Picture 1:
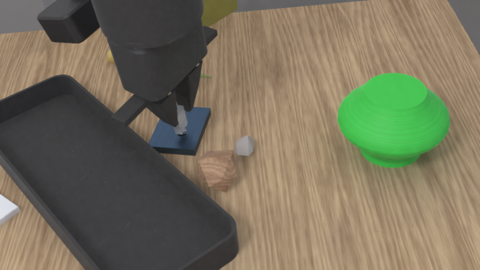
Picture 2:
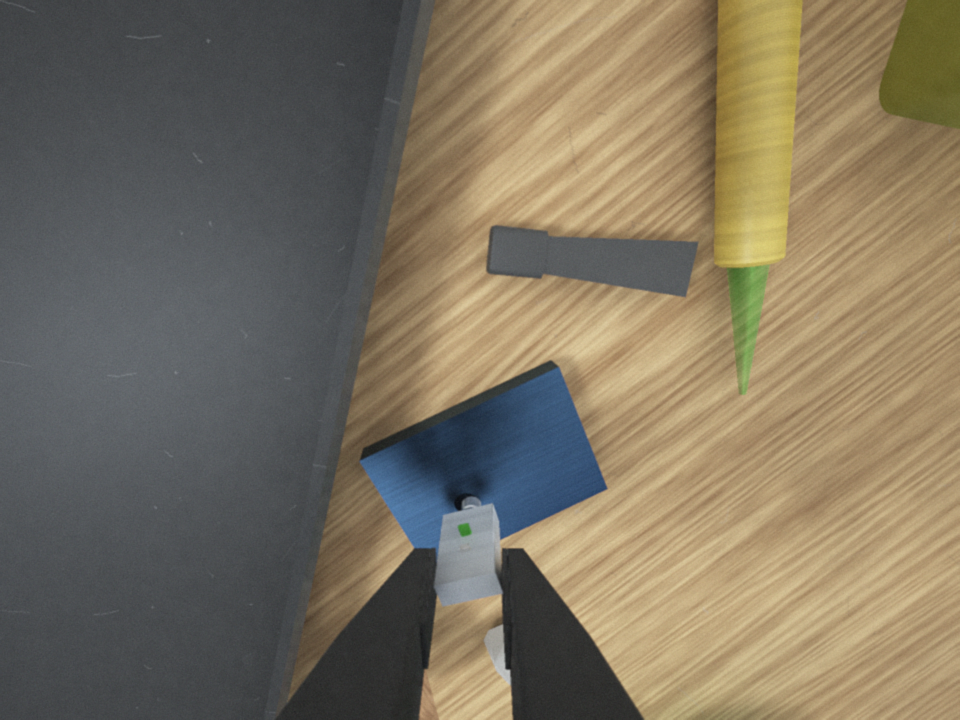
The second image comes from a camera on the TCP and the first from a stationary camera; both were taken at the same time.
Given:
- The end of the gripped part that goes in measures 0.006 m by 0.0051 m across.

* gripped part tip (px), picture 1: (182, 132)
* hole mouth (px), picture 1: (181, 133)
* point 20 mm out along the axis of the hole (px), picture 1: (177, 114)
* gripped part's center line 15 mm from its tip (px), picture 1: (179, 120)
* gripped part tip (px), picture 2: (471, 504)
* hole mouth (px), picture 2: (465, 503)
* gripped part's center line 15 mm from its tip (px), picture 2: (469, 549)
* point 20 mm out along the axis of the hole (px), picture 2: (474, 560)
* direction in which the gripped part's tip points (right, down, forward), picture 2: [0.01, -0.33, 0.94]
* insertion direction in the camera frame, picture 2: [-0.14, -0.27, 0.95]
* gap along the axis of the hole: 0.5 mm
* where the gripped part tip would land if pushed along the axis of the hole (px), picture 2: (471, 503)
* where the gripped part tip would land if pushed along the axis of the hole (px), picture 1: (182, 132)
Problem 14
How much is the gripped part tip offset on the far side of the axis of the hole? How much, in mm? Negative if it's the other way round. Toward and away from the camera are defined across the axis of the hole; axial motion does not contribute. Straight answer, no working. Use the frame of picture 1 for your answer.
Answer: 1.0
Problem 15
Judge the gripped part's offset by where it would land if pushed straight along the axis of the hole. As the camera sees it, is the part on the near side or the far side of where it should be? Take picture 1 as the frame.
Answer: the far side
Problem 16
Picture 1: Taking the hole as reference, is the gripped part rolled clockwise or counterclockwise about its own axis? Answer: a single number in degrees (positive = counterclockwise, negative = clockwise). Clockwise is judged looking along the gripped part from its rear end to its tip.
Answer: -7
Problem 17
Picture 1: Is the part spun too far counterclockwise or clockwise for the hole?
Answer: Clockwise
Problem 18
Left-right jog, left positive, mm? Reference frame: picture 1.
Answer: 1.2 mm
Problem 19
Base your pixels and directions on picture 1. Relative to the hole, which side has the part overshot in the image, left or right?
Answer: Right
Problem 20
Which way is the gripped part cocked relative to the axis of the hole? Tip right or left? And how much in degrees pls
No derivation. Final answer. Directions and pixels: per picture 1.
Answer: 3 degrees right
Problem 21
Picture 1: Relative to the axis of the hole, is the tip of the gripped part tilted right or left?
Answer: right
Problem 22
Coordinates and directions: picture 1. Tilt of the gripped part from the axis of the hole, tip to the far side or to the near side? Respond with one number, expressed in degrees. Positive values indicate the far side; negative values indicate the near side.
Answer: 8
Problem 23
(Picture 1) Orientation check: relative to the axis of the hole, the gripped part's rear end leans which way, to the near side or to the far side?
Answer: near side
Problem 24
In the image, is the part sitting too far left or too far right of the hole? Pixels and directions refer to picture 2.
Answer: Right
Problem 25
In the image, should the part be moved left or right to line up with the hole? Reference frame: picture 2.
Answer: Left
